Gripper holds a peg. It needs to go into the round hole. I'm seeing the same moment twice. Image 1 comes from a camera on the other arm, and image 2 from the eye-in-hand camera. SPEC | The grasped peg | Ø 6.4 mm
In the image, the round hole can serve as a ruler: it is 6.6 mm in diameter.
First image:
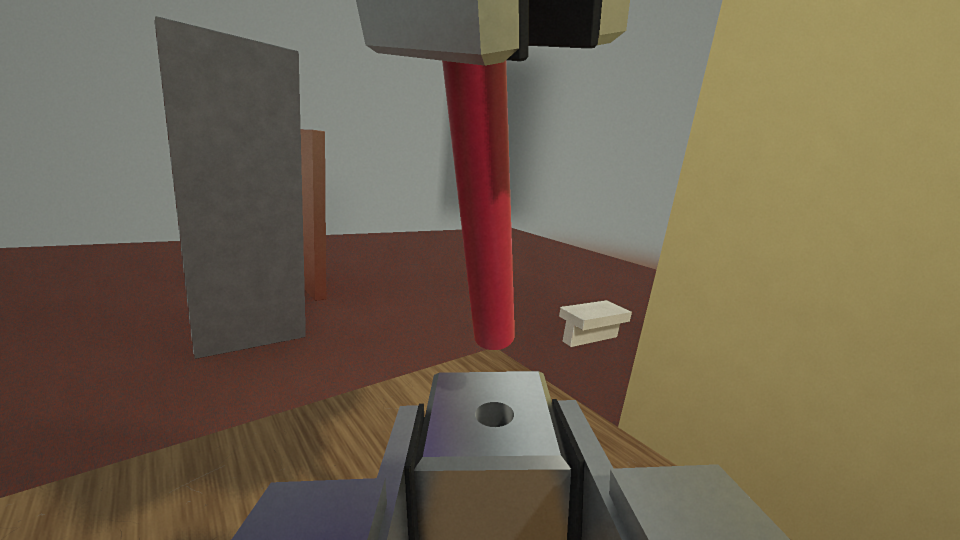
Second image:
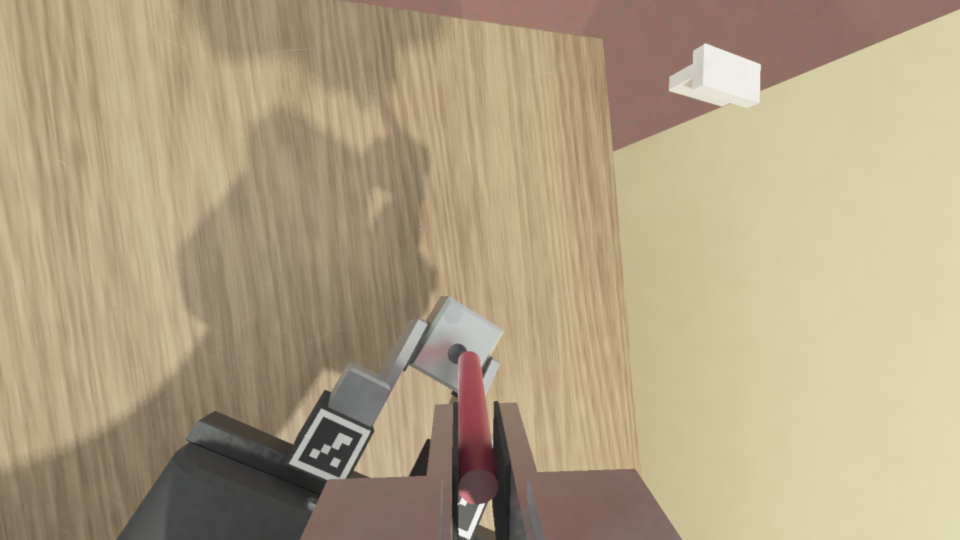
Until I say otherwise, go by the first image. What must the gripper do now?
Tilt the peg's back end 2.7° right and 18.8° farther from the camera, pivoting on its tip. Then guide it straight in.
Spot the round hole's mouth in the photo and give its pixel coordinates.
(494, 413)
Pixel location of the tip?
(494, 335)
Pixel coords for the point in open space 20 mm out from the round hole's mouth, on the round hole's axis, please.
(493, 303)
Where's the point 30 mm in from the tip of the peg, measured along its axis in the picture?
(480, 143)
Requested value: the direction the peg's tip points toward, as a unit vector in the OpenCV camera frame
[0.07, 0.81, 0.57]
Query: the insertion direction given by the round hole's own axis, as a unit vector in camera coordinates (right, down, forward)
[0.02, 0.96, 0.28]
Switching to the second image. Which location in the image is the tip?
(469, 361)
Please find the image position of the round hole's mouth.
(457, 353)
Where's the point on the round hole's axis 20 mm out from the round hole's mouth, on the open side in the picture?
(474, 364)
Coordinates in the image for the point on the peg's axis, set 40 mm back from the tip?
(475, 451)
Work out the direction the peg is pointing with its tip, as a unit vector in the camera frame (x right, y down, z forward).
[-0.06, -0.18, 0.98]
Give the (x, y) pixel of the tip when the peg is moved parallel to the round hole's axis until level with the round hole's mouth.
(457, 354)
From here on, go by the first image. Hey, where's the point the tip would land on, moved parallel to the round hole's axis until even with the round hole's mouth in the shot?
(494, 414)
